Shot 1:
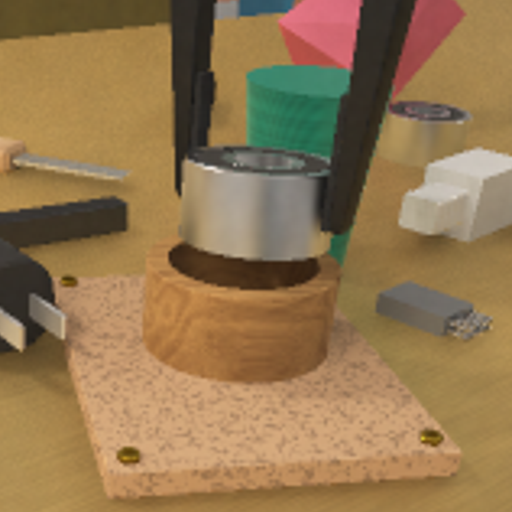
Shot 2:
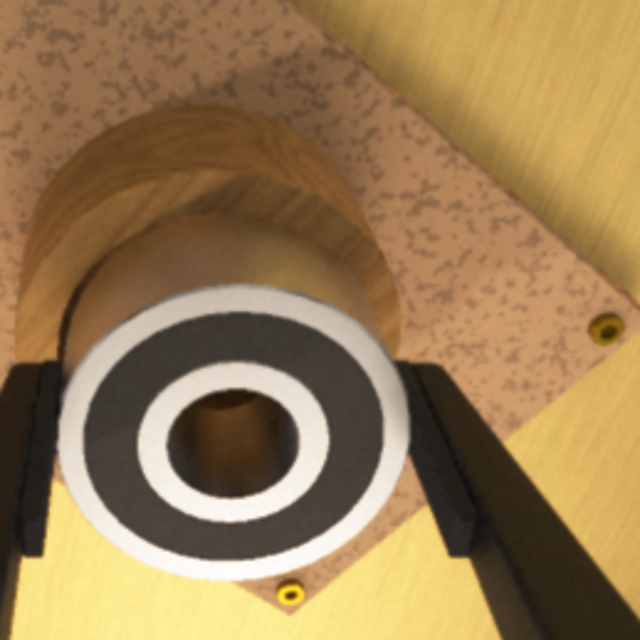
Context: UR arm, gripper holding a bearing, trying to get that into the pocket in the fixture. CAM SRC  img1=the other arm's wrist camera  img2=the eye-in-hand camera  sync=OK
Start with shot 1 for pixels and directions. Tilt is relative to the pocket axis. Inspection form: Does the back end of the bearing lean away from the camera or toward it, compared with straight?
The back end leans 5° away from the camera.

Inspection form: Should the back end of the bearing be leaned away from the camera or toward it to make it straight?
The back end should be leaned 5° toward the camera.

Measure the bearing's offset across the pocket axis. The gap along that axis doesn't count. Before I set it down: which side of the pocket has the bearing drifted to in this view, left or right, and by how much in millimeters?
Right, 2.0 millimeters

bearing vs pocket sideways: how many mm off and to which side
2.0 mm, right

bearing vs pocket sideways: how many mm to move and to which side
2.0 mm, left

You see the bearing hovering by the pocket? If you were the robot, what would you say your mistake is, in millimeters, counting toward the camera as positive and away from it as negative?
-1.3 mm

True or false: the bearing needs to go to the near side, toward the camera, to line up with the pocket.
True
